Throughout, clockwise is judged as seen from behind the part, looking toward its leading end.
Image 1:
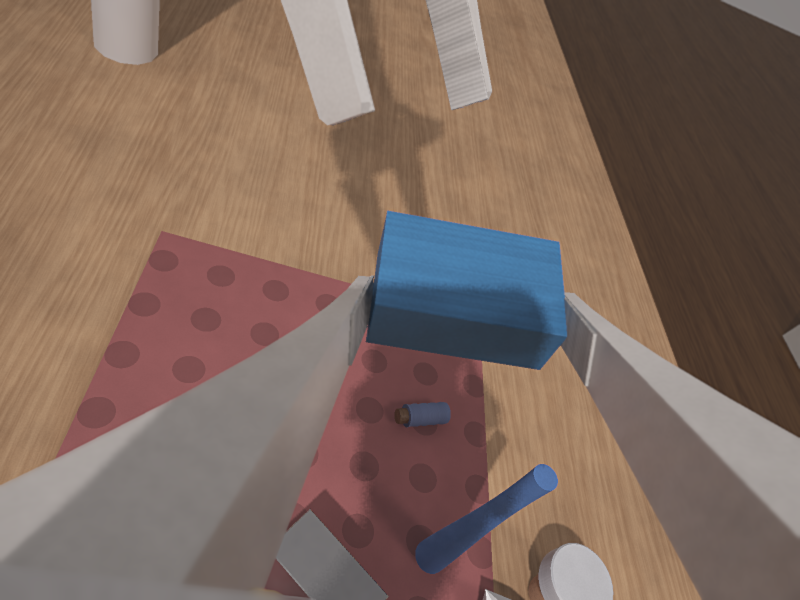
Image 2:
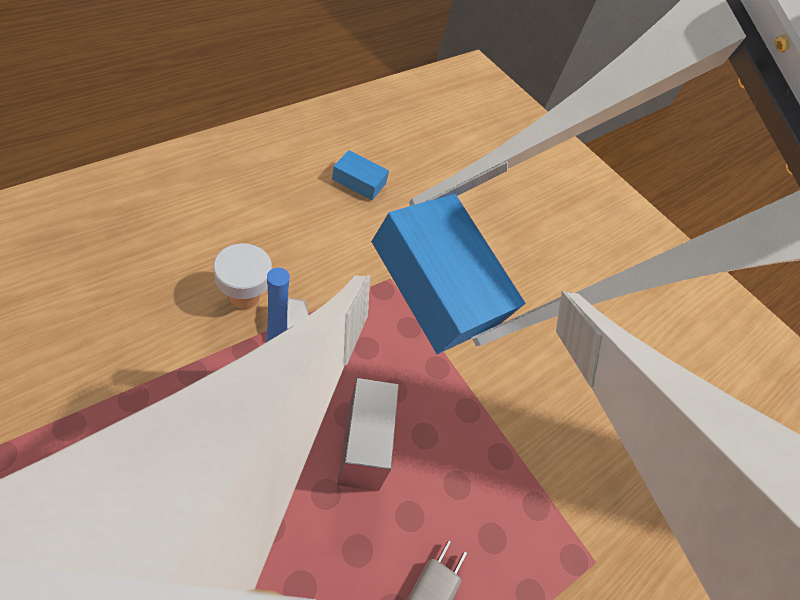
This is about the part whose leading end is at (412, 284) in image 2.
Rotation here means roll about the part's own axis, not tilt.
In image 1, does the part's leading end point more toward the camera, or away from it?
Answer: Away
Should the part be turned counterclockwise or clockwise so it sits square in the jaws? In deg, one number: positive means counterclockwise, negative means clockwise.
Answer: +9
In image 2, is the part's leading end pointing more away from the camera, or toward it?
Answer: Toward
